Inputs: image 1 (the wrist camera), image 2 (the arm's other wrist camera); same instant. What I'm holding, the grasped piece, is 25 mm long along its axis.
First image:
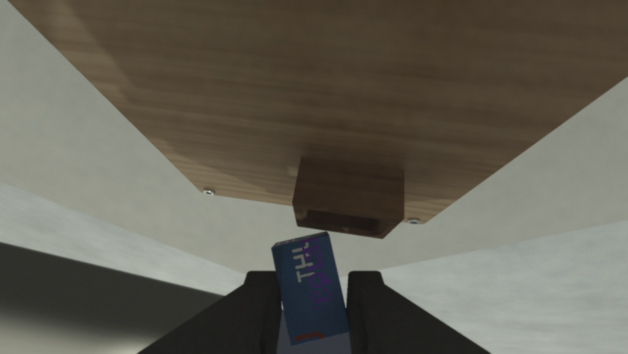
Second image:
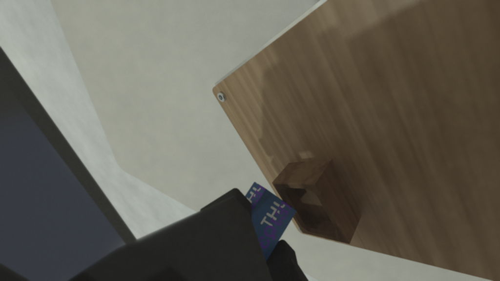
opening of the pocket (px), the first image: (342, 224)
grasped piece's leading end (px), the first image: (300, 238)
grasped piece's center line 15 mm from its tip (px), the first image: (312, 292)
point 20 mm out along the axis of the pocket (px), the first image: (334, 306)
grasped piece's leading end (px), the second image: (275, 195)
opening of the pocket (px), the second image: (307, 212)
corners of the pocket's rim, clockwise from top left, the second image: (280, 189), (311, 191), (337, 236), (304, 229)
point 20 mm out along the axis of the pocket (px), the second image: (278, 259)
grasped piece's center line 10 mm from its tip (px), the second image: (260, 219)
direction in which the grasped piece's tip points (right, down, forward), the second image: [0.56, -0.81, 0.17]
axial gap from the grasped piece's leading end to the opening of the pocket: 4 mm
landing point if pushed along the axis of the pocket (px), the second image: (281, 187)
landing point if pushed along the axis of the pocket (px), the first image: (303, 224)
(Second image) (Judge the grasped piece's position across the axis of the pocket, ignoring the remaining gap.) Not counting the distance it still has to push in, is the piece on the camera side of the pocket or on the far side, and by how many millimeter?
On the camera side, 2 mm.
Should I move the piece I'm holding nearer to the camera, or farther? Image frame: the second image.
I should move it farther.
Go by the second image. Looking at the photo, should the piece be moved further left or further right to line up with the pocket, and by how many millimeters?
Further right, 12 mm
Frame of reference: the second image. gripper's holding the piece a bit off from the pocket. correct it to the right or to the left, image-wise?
to the right
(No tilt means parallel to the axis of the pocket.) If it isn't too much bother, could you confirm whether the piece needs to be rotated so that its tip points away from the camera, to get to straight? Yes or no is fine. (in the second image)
Yes
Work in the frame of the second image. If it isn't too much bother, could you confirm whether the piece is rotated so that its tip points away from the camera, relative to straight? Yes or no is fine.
No
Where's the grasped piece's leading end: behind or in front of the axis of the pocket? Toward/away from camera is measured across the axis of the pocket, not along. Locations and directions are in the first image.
behind
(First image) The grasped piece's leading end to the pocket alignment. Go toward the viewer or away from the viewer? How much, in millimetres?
6 mm toward
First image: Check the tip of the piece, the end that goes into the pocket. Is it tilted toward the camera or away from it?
Toward the camera
